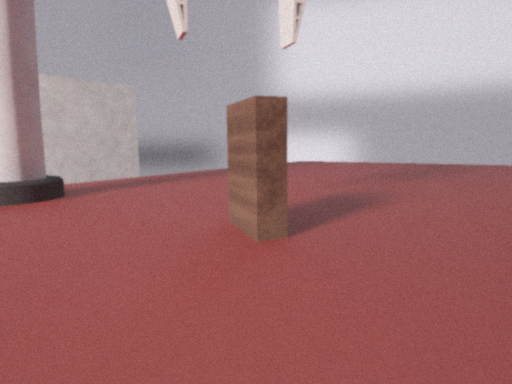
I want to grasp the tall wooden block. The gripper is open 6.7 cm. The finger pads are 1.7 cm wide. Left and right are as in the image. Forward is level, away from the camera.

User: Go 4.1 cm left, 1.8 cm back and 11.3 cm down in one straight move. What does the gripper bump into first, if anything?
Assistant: The tall wooden block
